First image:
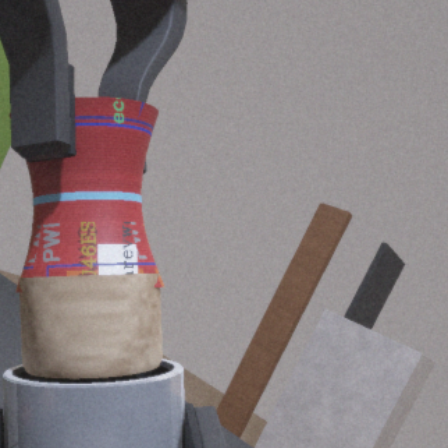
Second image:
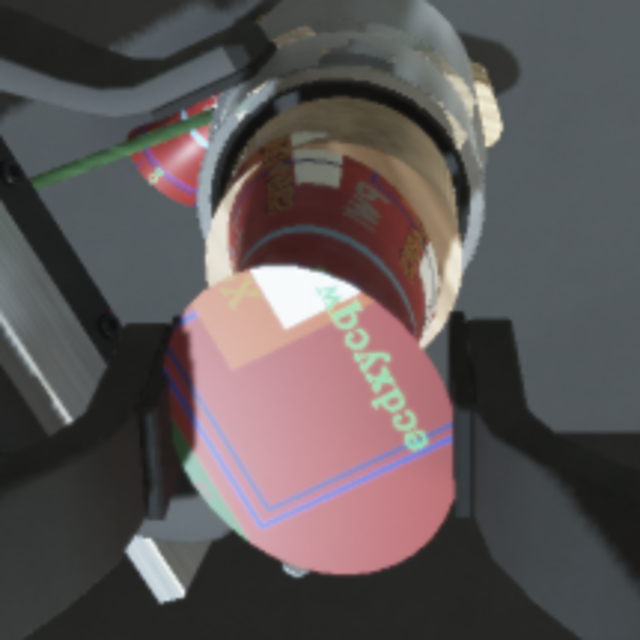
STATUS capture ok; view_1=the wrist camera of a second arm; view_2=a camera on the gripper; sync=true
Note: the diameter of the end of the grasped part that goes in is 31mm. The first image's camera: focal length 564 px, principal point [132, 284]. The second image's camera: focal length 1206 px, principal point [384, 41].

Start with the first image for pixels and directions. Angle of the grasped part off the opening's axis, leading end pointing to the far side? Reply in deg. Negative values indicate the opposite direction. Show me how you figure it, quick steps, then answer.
If it were straight, the grasped part would be seen about 81° from end-on
It's seen about 81° from end-on
Its tail end leans 81 - 81 = 0°
Answer: 0

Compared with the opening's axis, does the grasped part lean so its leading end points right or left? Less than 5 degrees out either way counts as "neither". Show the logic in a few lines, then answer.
Leading end at [93, 366]
50 mm back along its center line: [85, 141]
If it were straight, that would be at [87, 140]
The difference has a component of 1.9 px left
At about 4.52 px/mm, that's 1.9 / 4.52 = 0.4 mm
Its tail end leans asin(0.4 / 50) = 0° that way
Answer: neither
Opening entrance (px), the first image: [93, 368]
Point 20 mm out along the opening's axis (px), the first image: [91, 277]
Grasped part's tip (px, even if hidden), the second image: [341, 203]
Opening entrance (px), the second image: [340, 204]
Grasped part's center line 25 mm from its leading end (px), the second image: [331, 282]
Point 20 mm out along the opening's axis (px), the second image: [332, 266]
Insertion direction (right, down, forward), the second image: [0.02, -0.25, 0.97]
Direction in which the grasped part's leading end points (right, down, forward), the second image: [0.02, -0.24, 0.97]
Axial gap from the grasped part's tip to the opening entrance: 0.3 mm
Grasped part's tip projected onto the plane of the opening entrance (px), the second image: [341, 202]
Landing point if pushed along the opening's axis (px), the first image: [93, 367]
